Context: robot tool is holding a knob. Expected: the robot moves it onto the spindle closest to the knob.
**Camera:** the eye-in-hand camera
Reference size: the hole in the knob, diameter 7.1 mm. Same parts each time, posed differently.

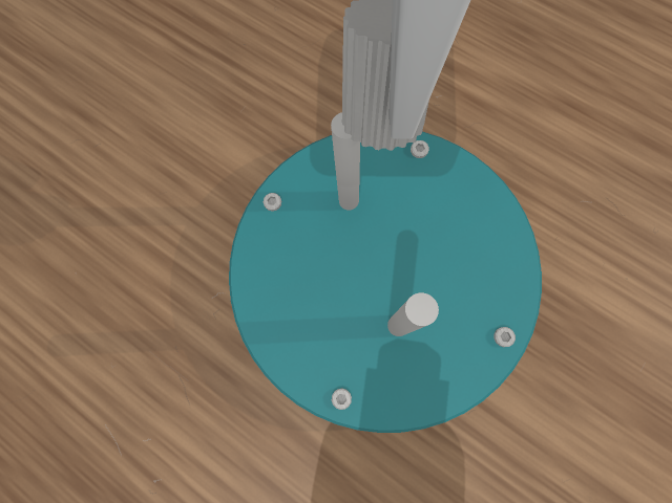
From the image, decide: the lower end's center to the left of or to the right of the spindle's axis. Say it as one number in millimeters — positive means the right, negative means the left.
+8
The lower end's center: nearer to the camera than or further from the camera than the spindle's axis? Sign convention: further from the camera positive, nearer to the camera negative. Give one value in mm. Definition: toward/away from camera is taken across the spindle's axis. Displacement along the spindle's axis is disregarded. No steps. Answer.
-1
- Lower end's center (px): (382, 122)

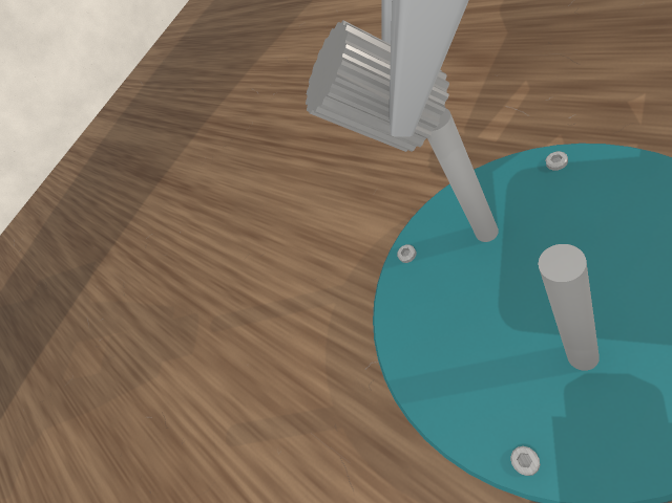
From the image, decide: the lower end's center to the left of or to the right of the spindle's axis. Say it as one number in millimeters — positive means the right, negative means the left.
-2
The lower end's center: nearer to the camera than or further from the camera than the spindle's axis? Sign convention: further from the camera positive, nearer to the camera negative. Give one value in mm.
-1
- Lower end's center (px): (421, 111)
